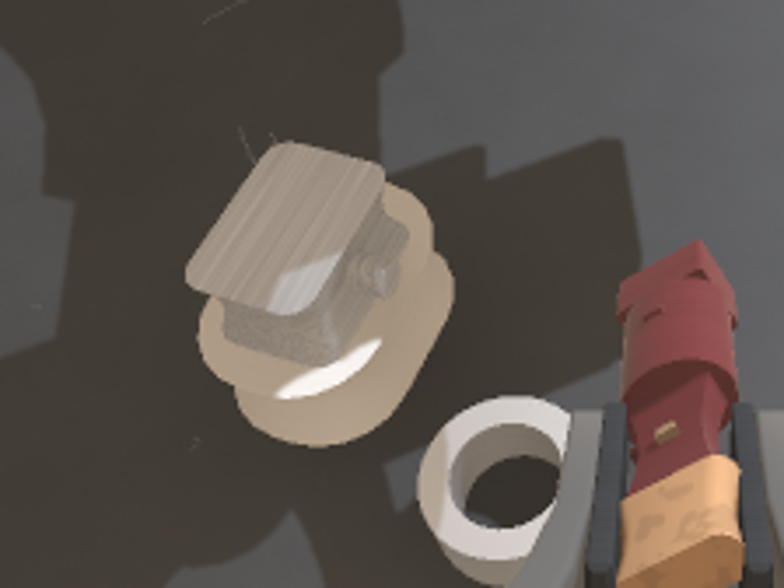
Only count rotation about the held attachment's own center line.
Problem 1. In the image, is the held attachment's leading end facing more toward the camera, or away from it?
Away
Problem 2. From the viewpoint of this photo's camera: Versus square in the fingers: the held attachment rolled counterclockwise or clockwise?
Counterclockwise
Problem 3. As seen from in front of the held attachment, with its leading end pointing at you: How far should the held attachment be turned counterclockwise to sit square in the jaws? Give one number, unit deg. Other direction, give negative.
31
